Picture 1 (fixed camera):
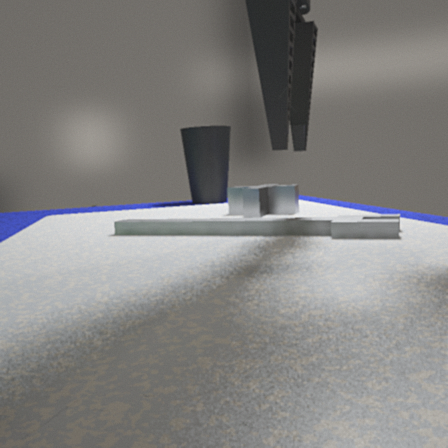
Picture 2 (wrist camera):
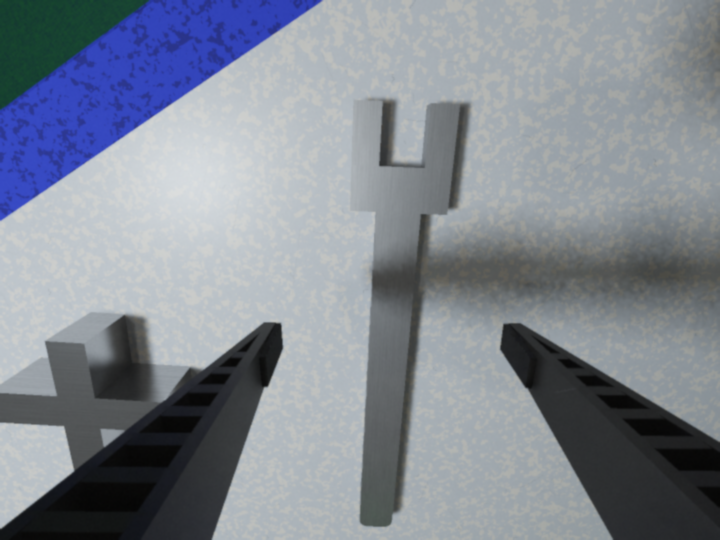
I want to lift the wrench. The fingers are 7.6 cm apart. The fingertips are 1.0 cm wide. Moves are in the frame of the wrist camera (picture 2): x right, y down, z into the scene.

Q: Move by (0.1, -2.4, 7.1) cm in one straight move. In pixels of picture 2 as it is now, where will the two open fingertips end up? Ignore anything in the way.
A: (311, 267) and (452, 267)

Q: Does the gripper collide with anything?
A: Yes.

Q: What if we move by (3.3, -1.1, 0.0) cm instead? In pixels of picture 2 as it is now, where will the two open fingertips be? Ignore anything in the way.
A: (377, 305) and (596, 305)

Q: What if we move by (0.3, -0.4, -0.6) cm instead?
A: (289, 325) and (518, 326)
